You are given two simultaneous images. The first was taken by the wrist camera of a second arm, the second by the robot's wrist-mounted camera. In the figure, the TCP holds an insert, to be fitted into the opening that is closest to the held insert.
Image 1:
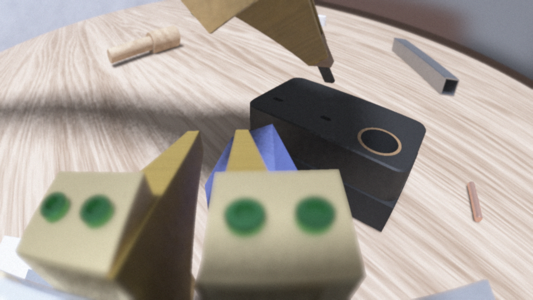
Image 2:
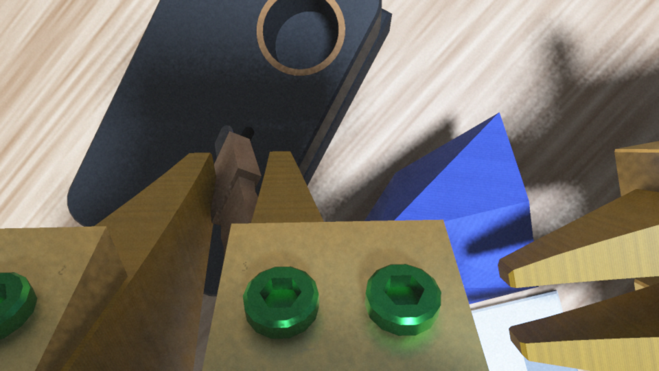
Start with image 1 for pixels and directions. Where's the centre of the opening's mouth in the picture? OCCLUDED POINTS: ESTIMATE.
(325, 117)
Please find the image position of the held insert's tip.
(329, 81)
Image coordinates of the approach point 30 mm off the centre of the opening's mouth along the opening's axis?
(334, 55)
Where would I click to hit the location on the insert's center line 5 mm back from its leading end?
(326, 72)
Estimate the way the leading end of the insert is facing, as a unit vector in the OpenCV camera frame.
[0.44, 0.50, 0.74]
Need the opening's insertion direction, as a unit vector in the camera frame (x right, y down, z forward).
[-0.03, 0.78, 0.62]
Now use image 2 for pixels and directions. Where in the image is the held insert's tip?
(223, 137)
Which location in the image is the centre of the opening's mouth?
(245, 138)
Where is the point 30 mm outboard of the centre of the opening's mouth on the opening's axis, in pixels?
(195, 129)
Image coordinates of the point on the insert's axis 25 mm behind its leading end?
(236, 202)
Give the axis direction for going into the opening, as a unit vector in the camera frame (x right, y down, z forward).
[0.09, -0.05, 0.99]
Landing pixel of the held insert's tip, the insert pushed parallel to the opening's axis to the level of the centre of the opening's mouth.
(249, 141)
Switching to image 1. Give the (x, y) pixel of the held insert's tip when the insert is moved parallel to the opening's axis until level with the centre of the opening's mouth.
(323, 118)
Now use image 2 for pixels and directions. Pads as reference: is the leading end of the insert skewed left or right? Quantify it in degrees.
Left, 14.2 degrees
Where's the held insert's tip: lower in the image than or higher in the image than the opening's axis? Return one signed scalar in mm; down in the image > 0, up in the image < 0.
1
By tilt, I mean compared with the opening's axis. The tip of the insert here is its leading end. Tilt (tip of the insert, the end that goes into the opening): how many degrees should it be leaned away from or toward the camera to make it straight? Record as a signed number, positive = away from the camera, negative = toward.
-25.7°
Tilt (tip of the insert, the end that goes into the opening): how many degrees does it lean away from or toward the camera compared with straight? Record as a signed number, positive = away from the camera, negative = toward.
25.7°
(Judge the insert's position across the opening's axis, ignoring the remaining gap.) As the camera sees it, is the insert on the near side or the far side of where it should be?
the near side
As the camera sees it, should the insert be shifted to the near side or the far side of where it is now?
the far side
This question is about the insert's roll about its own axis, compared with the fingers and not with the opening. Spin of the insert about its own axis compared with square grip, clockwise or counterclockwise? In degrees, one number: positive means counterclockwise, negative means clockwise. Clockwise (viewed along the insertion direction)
-29.5
